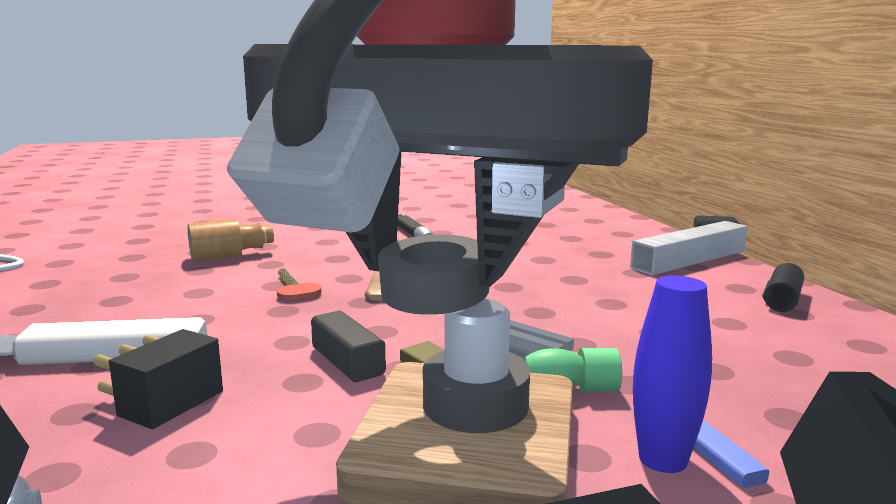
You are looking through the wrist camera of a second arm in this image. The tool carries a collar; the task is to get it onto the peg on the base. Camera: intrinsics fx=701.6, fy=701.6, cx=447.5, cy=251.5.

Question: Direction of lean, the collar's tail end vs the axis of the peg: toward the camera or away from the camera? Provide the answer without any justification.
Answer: Toward
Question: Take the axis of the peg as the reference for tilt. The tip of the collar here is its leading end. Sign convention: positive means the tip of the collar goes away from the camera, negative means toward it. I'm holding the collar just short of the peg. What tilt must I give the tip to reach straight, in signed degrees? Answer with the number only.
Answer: -4
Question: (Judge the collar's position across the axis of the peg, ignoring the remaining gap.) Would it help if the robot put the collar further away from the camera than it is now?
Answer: No
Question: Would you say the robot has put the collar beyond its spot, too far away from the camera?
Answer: Yes
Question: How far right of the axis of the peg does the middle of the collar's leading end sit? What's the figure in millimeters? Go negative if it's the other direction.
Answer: -15.7
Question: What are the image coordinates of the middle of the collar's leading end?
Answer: [435, 291]
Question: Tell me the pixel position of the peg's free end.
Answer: [477, 307]
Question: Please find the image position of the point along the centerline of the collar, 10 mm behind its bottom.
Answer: [433, 266]
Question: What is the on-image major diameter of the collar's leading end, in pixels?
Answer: 108
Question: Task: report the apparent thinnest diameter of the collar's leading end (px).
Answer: 43
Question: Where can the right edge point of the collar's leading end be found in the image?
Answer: [489, 289]
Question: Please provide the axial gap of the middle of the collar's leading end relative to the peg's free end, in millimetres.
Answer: 3.7
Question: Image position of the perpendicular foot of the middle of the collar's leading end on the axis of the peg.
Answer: [477, 298]
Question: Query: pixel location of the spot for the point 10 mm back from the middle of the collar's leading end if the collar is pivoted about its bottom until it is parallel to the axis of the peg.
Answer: [435, 266]
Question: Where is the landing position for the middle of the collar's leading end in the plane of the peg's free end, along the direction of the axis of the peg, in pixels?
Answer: [435, 300]
